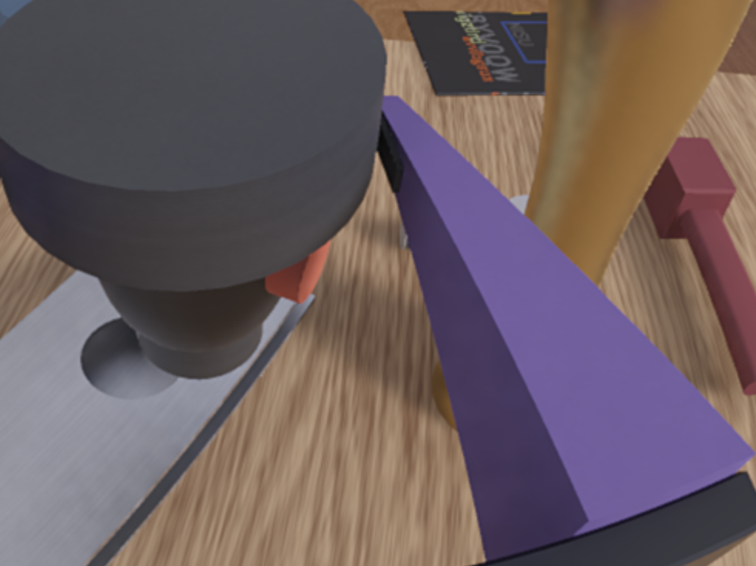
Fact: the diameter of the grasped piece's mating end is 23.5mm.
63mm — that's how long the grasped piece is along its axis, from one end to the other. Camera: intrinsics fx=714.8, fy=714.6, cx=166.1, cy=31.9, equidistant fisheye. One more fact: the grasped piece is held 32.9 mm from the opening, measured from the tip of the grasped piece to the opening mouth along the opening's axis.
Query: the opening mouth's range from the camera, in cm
17.5 cm
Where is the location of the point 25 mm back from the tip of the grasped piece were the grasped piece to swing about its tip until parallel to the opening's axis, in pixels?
[197, 236]
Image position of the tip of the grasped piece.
[200, 329]
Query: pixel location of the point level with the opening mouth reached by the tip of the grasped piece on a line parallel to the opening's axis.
[202, 417]
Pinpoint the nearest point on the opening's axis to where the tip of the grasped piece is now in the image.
[120, 263]
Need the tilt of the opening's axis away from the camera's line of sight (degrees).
36°
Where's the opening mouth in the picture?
[133, 355]
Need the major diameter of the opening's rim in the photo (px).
106 px
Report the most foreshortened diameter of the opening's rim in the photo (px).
83 px
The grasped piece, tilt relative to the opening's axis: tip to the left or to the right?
right
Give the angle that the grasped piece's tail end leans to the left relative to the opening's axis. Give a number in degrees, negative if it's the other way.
2
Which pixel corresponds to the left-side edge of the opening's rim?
[80, 358]
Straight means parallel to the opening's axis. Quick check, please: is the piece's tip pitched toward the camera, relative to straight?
No
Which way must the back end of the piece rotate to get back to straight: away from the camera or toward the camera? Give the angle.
Away from the camera, 3°
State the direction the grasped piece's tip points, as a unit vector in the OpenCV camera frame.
[0.07, 0.85, 0.52]
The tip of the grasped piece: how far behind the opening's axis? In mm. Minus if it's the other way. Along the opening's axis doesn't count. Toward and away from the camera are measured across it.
-19.0
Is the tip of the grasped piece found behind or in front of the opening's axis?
in front
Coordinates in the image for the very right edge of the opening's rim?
[186, 351]
